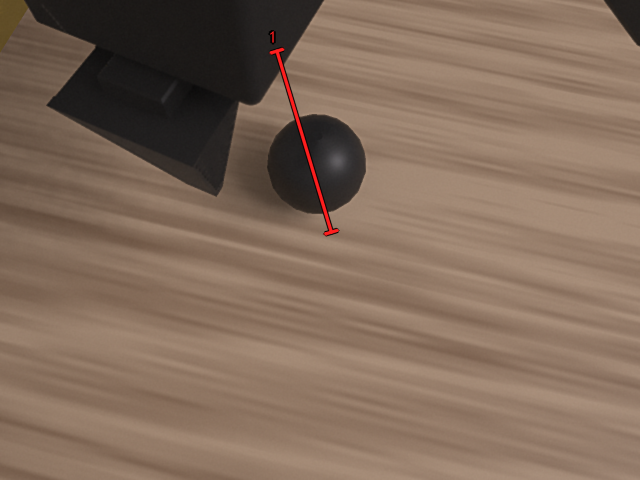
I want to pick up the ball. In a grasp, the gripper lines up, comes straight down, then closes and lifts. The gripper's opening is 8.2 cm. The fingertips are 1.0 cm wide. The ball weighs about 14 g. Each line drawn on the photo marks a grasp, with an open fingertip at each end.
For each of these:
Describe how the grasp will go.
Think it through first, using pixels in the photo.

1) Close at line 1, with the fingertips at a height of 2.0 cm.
Open fingertips: (276, 51) and (331, 232)
Way in: clear.
The fingers overlap it by 1.6 cm from their tips.
Width at the pads: 3.4 cm
Once gripped, the pads press on it about 10° from head-on.
Weight: about 14 g
Center of mass: (316, 164), 0.2 cm horizontally from the middle of where it's gripped
The pads can hold that.
Answer: It's held firmly, and lifts cleanly.
